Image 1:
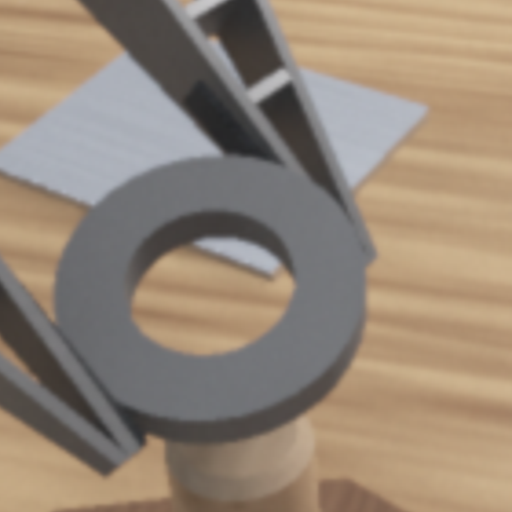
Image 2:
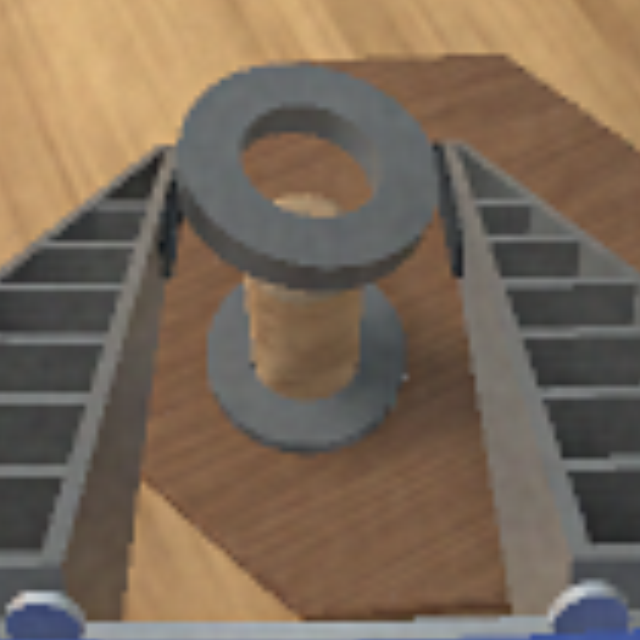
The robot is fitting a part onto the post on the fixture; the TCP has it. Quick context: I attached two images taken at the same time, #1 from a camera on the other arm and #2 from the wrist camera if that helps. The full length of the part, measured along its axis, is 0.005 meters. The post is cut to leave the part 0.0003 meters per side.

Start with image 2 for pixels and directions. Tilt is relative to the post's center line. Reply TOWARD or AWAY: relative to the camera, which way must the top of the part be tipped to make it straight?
TOWARD

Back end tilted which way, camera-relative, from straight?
Away from the camera.

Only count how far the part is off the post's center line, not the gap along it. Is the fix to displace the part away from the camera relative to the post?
Yes

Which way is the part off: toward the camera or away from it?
Toward the camera, 1 mm.

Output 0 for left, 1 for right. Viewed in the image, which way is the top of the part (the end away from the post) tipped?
1

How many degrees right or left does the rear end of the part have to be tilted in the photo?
12° left.

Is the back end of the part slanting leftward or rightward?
It slants rightward.
